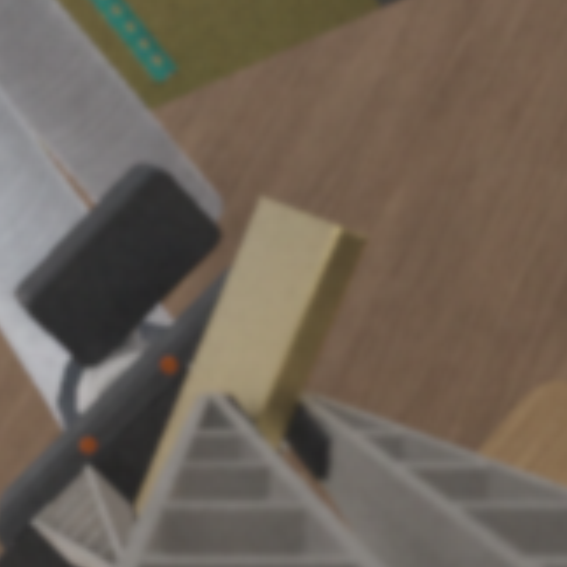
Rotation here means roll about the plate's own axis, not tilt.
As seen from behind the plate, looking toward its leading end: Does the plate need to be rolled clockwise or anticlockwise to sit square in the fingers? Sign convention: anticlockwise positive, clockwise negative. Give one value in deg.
20
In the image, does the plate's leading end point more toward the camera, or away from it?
away
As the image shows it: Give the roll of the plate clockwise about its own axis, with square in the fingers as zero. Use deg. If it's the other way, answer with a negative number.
20
